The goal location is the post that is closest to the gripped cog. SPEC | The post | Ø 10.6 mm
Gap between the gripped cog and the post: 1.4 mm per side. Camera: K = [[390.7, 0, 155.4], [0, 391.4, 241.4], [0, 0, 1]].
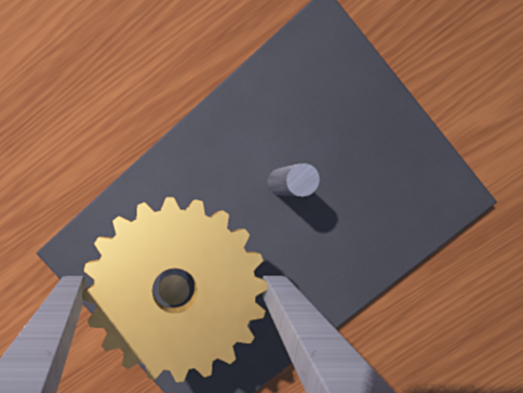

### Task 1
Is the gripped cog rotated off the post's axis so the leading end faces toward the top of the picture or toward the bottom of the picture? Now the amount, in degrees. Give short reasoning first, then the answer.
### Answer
Leading end at [173, 286]
10 mm back along its center line: [175, 292]
If it were straight, that would be at [173, 295]
The difference has a component of 2.8 px toward the top of the picture
At about 3.4 px/mm, that's 2.8 / 3.4 = 0.8 mm
Its rear end leans asin(0.8 / 10) = 5° that way, so its leading end points toward the bottom of the picture
Answer: Down, 5°

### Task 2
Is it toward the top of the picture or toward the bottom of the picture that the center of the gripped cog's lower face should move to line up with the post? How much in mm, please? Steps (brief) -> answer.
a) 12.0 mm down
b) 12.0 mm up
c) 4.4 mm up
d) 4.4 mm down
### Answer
Leading end at [173, 286], post at [173, 289]
Gap along the axis ≈ 12.8 mm
Pushed straight on, it lands at [173, 277]
Its miss has a component of 12.4 px toward the top of the picture
Scale that way ≈ 2.83 px/mm
Offset = 12.4 / 2.83 = 4.4 mm
Answer: d

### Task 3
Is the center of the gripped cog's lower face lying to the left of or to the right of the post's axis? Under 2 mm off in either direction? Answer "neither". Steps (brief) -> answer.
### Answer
Leading end at [173, 286], post at [173, 289]
Gap along the axis ≈ 12.8 mm
Pushed straight on, it lands at [173, 277]
Its miss has a component of 0.3 px left
Scale that way ≈ 2.9 px/mm
Offset = 0.3 / 2.9 = 0.1 mm
Answer: neither
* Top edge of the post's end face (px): [173, 274]
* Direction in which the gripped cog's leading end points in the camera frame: [0.00, -0.05, 1.00]
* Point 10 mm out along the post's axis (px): [173, 297]
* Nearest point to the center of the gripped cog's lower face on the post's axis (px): [173, 300]
